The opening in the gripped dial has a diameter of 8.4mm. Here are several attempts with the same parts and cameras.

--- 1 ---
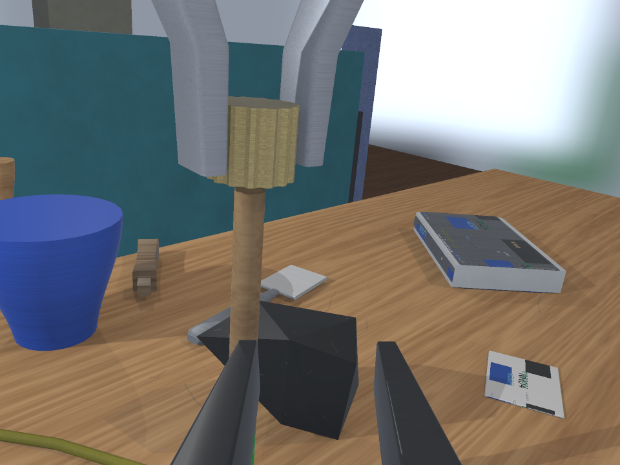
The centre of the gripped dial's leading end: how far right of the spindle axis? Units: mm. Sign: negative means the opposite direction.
0.0

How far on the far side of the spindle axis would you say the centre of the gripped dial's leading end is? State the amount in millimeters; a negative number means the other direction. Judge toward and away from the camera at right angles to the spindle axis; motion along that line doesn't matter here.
0.0

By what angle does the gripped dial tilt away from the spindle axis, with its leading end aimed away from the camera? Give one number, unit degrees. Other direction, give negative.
0

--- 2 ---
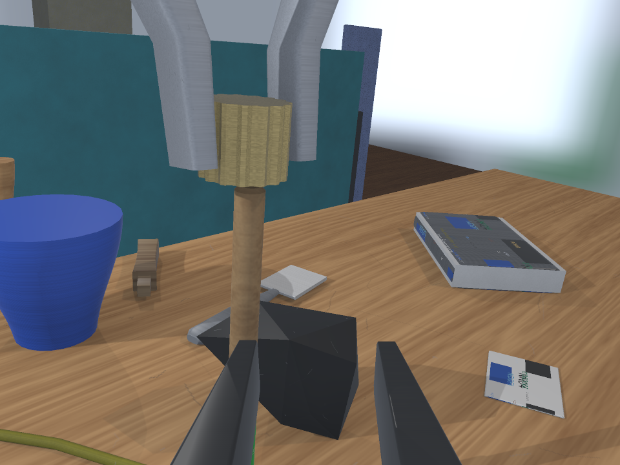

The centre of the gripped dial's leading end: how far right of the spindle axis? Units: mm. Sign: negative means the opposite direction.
-1.9

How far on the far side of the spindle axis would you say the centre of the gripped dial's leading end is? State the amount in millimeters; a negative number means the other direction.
-1.3

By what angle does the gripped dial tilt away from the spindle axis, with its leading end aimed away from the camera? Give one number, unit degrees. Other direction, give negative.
0

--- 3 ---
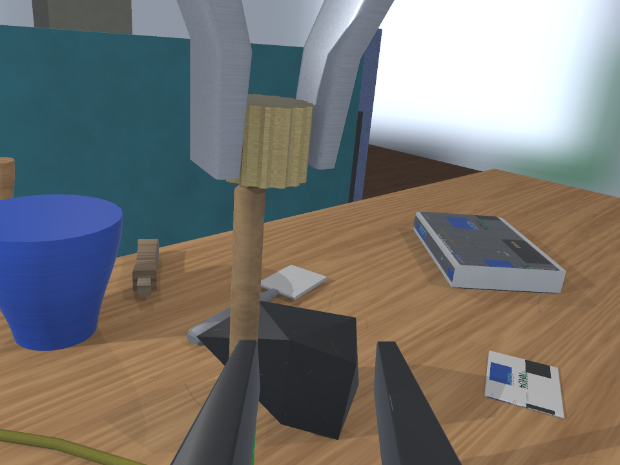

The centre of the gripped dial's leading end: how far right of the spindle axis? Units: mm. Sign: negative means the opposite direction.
3.0

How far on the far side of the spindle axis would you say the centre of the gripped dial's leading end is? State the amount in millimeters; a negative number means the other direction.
-1.7

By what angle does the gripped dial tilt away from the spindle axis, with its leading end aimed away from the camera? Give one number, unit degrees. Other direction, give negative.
1

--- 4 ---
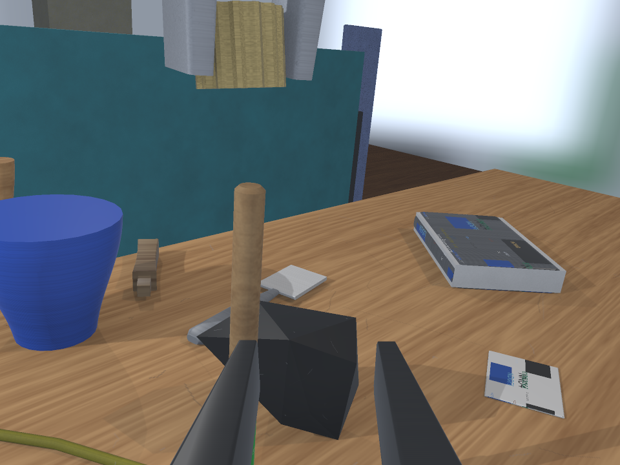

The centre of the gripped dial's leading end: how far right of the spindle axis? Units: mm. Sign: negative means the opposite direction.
-3.2

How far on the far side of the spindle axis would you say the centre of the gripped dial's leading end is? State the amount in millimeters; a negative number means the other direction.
6.0

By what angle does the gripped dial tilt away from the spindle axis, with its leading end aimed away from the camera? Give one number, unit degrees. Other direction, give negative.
-5

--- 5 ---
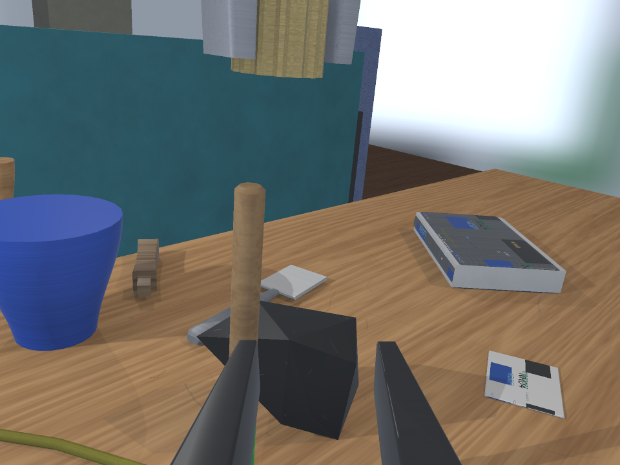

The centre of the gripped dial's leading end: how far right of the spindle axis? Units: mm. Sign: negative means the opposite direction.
5.4

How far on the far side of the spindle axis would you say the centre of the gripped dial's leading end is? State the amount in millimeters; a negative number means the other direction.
3.2

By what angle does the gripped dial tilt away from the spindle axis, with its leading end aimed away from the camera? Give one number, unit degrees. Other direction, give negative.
0

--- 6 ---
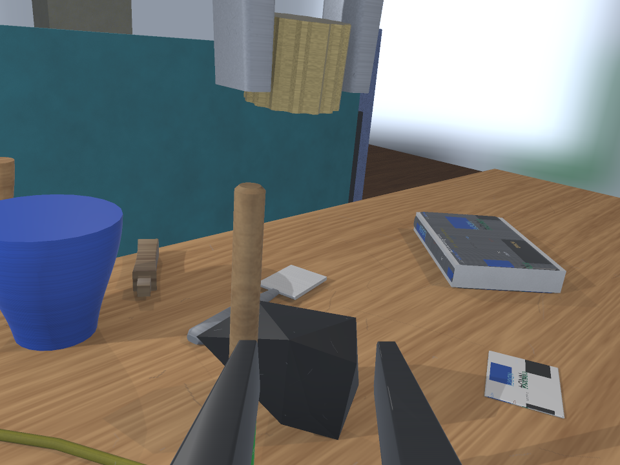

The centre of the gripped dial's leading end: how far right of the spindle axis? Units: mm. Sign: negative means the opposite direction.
9.2

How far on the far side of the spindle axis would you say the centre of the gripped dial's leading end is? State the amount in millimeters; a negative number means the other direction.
-5.0

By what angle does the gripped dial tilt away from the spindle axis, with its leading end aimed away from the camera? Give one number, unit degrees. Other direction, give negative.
5
